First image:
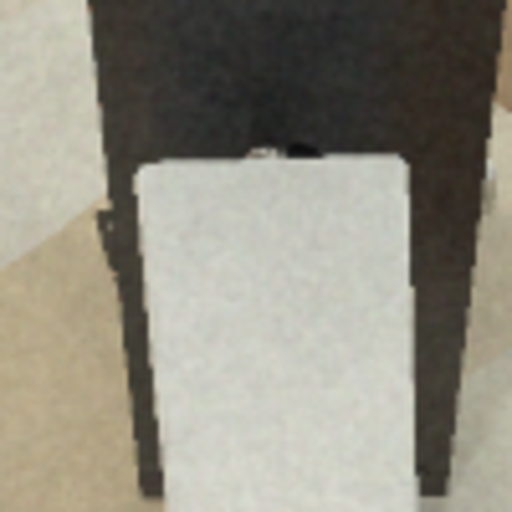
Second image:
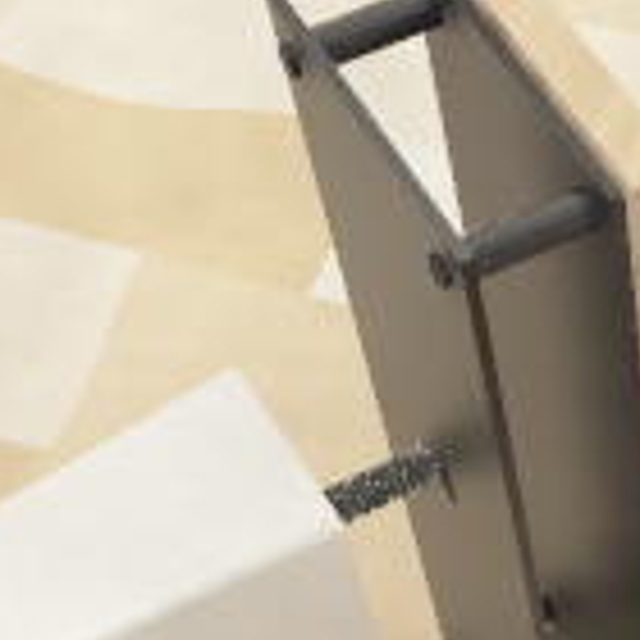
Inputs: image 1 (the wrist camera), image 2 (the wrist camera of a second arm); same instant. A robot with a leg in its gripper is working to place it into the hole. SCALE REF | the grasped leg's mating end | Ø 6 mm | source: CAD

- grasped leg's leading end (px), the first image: [266, 163]
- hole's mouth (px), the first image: [298, 163]
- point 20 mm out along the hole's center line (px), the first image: [301, 271]
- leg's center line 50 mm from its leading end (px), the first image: [285, 458]
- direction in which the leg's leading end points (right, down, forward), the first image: [-0.05, -0.79, 0.61]
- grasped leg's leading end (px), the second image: [430, 461]
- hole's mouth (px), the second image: [445, 482]
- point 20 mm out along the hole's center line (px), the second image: [311, 542]
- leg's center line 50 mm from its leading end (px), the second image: [90, 624]
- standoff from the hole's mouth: 0.2 mm
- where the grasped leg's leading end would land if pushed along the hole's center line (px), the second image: [432, 460]
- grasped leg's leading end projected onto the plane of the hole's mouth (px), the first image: [266, 162]
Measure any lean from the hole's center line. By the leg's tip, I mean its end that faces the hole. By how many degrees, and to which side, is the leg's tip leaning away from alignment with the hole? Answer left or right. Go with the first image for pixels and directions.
2 degrees, left
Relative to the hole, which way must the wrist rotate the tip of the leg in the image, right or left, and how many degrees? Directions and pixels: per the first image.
Right, 2 degrees
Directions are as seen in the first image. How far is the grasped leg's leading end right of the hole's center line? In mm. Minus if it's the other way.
-4.2
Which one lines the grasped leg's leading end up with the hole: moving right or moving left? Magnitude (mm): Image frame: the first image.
right, 4.2 mm
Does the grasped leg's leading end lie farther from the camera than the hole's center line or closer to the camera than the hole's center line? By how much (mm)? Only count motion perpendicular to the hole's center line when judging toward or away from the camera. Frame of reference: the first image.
closer, 0.3 mm
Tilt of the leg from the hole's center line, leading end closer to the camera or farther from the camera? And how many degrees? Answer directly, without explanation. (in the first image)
0°
